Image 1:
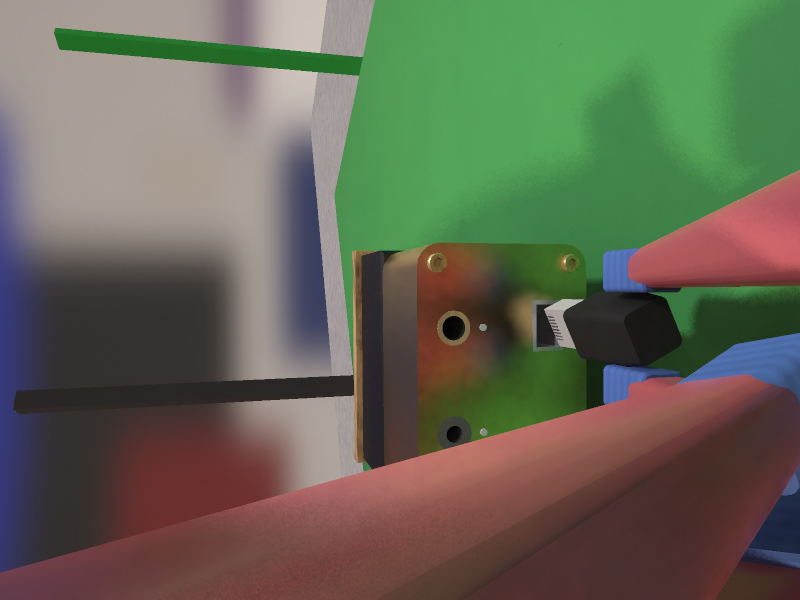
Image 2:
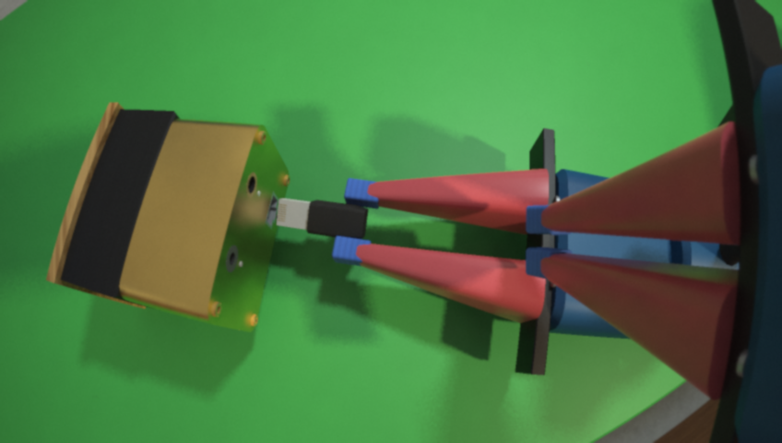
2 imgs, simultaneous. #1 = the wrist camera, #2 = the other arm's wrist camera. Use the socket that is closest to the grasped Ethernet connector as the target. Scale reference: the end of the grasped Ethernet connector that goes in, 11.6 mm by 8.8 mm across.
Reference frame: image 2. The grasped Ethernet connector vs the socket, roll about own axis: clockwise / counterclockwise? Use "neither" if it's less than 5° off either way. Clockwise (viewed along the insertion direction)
counterclockwise
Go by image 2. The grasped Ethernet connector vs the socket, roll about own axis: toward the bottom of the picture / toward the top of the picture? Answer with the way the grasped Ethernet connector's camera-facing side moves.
down
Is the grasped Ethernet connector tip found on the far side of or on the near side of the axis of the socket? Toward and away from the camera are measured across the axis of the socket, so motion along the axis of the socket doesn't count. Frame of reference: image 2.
far side
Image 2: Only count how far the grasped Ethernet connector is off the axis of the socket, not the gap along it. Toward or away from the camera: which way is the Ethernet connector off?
Away from the camera
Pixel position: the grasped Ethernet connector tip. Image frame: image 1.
(560, 322)
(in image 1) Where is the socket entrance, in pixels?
(547, 325)
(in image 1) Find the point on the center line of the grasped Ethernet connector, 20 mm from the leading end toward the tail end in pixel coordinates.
(602, 326)
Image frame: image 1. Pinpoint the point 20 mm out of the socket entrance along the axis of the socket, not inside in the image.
(587, 330)
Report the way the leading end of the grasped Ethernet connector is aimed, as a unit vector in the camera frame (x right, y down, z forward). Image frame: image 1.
[-0.26, -0.01, 0.97]
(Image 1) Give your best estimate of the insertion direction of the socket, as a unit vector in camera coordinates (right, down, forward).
[-0.26, -0.01, 0.97]
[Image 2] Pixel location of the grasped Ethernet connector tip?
(279, 211)
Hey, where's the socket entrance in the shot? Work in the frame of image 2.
(272, 210)
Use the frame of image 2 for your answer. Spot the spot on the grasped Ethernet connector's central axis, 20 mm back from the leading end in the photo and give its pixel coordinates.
(322, 217)
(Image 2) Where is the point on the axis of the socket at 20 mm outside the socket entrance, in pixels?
(315, 216)
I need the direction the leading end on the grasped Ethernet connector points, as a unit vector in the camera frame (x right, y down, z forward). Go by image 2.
[-0.99, -0.14, 0.06]
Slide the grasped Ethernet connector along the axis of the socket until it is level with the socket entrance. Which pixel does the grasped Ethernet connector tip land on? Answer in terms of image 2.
(274, 210)
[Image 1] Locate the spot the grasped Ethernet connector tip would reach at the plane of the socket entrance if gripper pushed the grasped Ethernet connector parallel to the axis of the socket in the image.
(555, 322)
